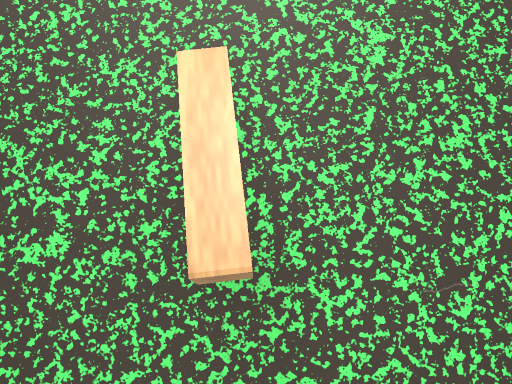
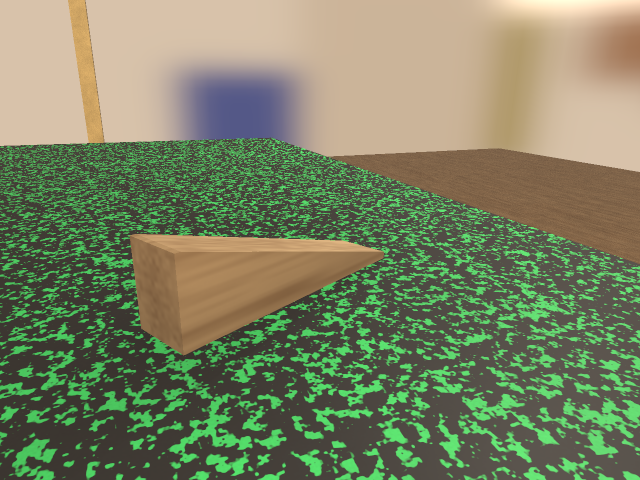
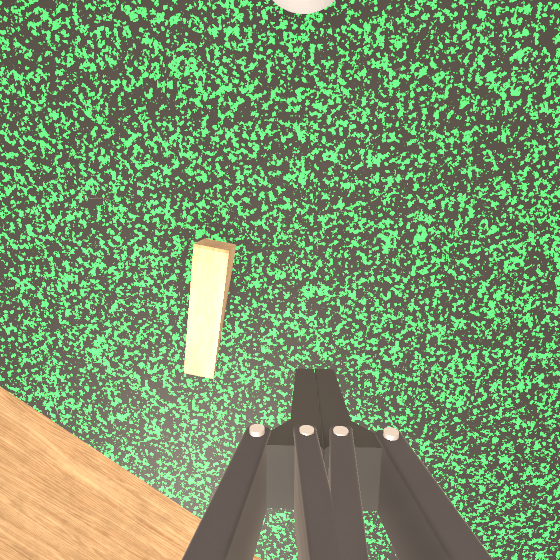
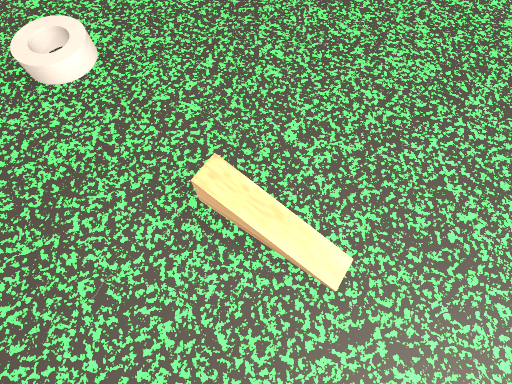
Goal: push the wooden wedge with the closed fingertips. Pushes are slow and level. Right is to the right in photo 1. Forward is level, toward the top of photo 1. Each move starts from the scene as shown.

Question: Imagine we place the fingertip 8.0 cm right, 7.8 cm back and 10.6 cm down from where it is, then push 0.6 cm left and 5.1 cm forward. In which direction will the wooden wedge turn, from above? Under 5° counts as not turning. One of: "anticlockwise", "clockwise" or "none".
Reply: none

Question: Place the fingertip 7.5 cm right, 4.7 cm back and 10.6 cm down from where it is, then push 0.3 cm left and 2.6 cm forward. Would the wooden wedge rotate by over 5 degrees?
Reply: No.

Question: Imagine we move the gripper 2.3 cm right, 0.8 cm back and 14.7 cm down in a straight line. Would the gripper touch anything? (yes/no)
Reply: yes
